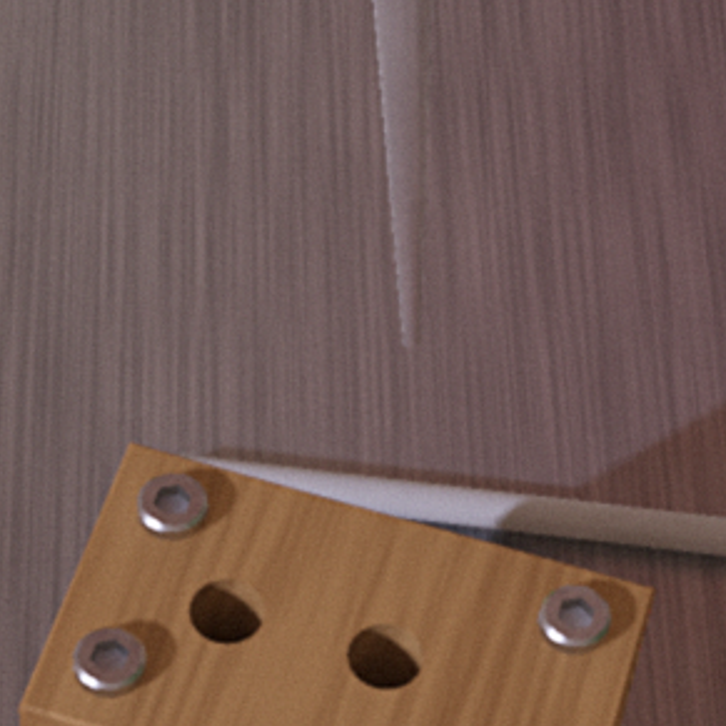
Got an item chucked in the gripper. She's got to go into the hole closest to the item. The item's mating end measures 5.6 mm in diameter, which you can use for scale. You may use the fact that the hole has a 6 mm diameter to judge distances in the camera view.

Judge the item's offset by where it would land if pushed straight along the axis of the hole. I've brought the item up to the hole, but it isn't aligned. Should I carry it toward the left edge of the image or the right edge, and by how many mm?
The right edge, 0.7 mm
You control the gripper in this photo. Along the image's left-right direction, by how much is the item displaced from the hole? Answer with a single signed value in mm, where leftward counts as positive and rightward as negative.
+0.7 mm
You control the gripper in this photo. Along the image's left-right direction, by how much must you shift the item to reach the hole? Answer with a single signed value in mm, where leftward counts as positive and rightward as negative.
-0.7 mm
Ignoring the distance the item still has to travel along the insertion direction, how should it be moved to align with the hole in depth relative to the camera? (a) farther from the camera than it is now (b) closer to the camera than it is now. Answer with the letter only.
b
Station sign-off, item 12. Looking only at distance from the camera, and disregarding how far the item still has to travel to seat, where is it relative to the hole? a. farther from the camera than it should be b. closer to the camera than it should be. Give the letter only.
a
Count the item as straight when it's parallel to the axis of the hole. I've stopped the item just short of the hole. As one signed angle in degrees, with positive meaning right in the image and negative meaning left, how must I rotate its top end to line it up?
6°
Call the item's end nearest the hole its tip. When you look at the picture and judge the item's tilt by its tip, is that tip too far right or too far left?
The tip is too far right.
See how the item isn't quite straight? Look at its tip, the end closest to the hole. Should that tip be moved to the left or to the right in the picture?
Left
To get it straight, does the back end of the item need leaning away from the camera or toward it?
Toward the camera
